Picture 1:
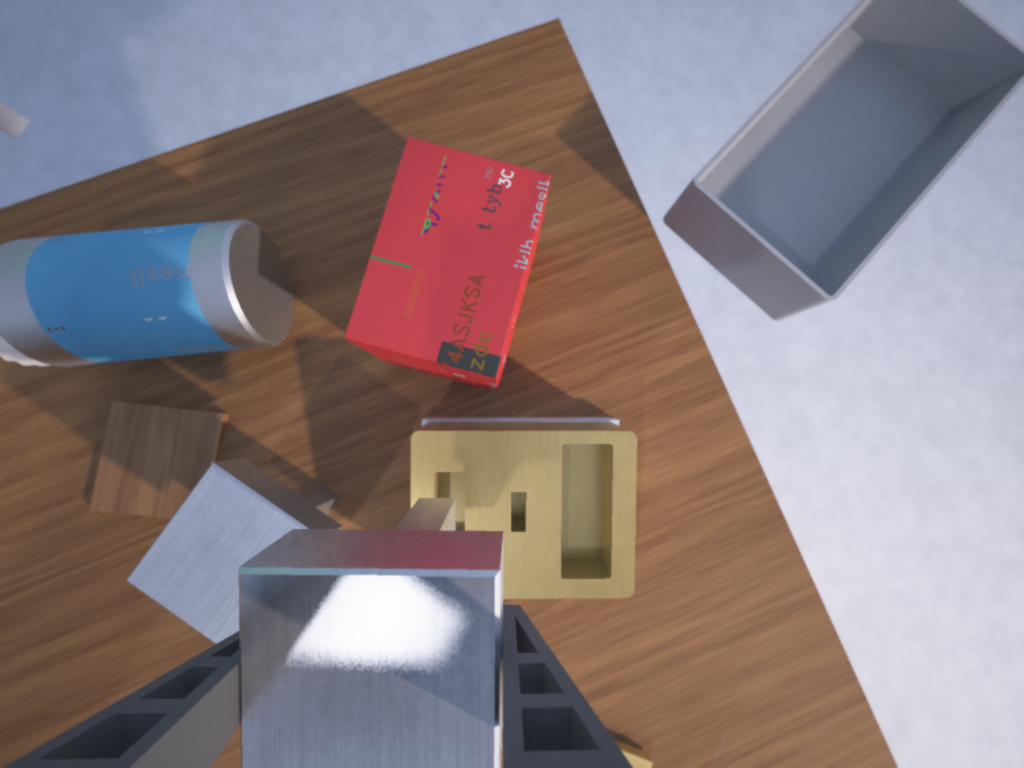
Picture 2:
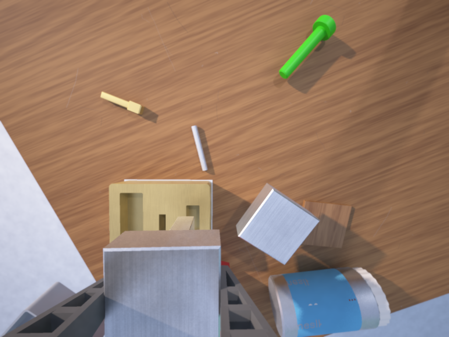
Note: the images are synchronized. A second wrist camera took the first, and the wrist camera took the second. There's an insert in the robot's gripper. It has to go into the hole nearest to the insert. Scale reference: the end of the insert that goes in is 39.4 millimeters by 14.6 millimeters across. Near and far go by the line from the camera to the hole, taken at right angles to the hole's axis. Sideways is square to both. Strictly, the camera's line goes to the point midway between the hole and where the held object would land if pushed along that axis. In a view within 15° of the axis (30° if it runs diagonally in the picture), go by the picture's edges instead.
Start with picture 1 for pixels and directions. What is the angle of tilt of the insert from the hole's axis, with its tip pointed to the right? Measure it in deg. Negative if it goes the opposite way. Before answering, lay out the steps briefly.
Tip at (436, 547)
50 mm back along its center line: (402, 624)
If it were straight, that would be at (408, 625)
The difference has a component of 6.6 px to the left
At about 3.67 px/mm, that's 6.6 / 3.67 = 1.8 mm
Its back end leans asin(1.8 / 50) = 2° that way, so its tip points to the right
=> 2
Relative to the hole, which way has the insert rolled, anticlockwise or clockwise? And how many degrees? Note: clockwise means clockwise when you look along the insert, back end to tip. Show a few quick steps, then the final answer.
Across its tip, its midline runs from (418, 547) to (455, 547)
Matched to the hole, that would run from (418, 547) to (455, 547)
So it's rolled about 0°
=> 0°
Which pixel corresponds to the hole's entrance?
(449, 512)
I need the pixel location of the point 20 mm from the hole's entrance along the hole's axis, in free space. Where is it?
(444, 527)
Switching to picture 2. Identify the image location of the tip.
(186, 238)
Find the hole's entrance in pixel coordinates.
(192, 223)
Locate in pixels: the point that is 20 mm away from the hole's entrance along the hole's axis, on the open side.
(190, 229)
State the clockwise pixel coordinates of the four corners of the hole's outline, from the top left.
(186, 205), (199, 205), (199, 240), (186, 240)
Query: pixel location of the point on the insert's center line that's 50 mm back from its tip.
(174, 271)
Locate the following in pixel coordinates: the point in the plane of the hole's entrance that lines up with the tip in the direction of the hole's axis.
(192, 223)
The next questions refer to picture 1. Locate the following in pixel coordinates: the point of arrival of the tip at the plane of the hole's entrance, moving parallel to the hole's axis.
(449, 512)
